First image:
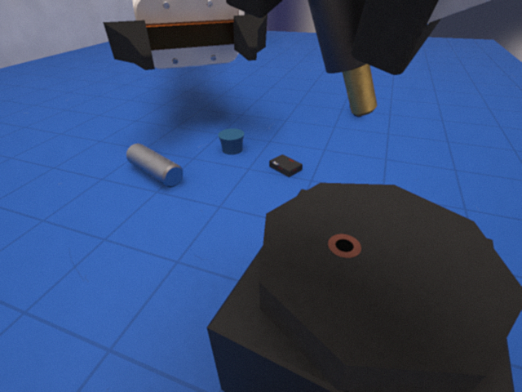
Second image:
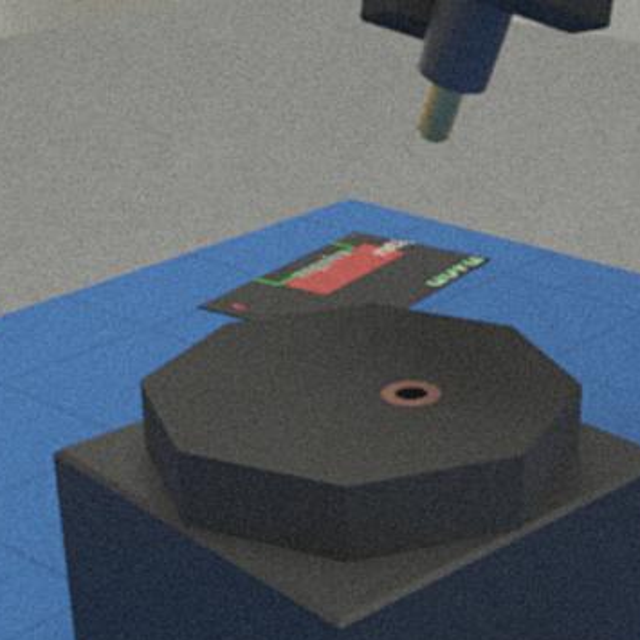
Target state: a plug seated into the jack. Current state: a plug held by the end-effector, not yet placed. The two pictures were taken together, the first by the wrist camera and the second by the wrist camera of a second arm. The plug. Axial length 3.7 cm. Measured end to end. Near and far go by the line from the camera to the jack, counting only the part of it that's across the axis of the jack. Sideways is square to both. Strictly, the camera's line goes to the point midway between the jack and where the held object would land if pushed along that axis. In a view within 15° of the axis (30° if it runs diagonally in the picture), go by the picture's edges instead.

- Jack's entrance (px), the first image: [344, 245]
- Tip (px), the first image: [364, 112]
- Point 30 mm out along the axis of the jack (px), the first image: [361, 163]
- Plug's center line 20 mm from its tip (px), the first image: [344, 13]
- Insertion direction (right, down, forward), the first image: [0.02, 0.80, 0.60]
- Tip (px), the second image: [430, 136]
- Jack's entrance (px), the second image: [411, 393]
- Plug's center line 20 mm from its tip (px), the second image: [470, 23]
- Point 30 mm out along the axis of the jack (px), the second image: [410, 226]
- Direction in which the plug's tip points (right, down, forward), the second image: [-0.30, 0.76, 0.58]
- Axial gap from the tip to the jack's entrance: 44.5 mm
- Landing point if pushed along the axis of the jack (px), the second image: [430, 390]
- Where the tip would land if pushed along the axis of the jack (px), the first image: [337, 251]
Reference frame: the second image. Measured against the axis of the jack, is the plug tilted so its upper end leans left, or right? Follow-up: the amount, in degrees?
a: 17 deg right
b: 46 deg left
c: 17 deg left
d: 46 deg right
a
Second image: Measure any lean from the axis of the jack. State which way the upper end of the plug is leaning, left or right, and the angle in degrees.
Right, 17 degrees
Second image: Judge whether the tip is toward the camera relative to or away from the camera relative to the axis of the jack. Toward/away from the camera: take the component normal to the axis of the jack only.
Away
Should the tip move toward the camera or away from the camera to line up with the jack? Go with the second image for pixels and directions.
Toward
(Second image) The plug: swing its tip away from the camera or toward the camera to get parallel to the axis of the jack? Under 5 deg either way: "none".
Toward
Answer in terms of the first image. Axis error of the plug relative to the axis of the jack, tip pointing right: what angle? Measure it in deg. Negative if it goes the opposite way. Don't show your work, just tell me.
21
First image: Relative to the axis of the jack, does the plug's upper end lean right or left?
Left
